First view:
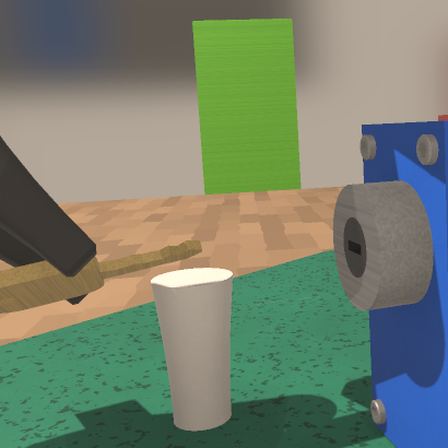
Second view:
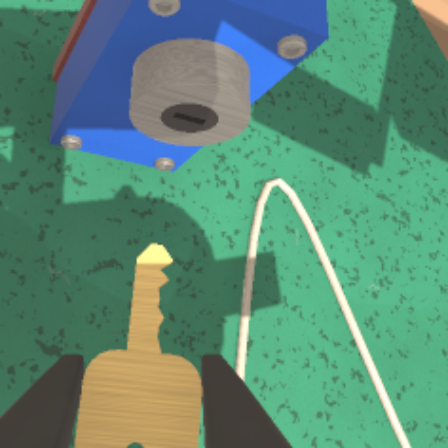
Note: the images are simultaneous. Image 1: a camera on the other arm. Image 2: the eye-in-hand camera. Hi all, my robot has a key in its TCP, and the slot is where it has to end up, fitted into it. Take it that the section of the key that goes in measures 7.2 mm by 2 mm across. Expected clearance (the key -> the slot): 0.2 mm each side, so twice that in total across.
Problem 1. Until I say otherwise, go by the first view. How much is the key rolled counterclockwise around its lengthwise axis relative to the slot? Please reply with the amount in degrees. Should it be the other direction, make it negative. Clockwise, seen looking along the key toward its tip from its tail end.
25
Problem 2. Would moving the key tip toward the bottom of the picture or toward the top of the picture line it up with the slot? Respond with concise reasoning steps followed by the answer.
Tip at (200, 246), slot at (354, 247)
Gap along the axis ≈ 32.0 mm
Pushed straight in, it lands at (342, 231)
Its miss has a component of 17.3 px toward the top of the picture
Scale that way ≈ 4.51 px/mm
Offset = 17.3 / 4.51 = 3.8 mm
=> Down
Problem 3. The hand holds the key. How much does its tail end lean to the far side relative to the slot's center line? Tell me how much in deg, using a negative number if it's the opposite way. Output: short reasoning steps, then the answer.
If it were straight, the key would be seen about 83° from end-on
It's seen about 84° from end-on
Its tail end leans 84 - 83 = 1° to the far side, so its tip points to the near side
=> 1
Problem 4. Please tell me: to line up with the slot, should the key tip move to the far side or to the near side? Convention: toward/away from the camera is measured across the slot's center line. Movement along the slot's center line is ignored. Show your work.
The first view: tip at (200, 246), slot at (354, 247)
The second view: tip at (157, 245), slot at (189, 118)
Let g be the gap along the axis, d the offset away from the first view's camera, and s the offset downward in the first view
s ≈ -3.8 mm
In the first view it looks 32.2 mm out along the axis: 0.93 g + 0.36 d + 0.01 s = 32.2
In the second view it looks -5.5 mm across the axis (right is positive): -0.97 d - 0.24 s = -5.5
Solving: g = 32.1 mm, d = 6.6 mm
=> Near side
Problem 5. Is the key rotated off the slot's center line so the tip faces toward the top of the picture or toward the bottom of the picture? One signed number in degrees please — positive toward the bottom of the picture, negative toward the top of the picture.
-8
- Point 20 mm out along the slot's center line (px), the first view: (264, 257)
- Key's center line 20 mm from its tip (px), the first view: (102, 270)
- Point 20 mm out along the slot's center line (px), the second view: (186, 200)
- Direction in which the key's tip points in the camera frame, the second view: [0.09, -0.96, 0.27]
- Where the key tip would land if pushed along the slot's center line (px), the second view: (165, 105)
